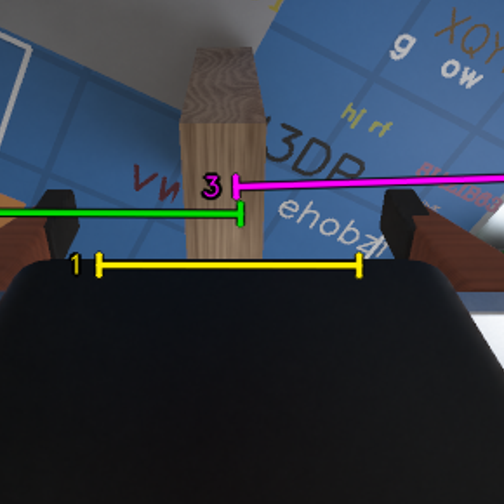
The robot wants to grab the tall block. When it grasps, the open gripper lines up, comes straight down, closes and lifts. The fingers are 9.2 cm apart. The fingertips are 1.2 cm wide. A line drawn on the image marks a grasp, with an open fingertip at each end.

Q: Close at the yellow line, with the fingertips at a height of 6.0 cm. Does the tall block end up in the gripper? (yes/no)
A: yes
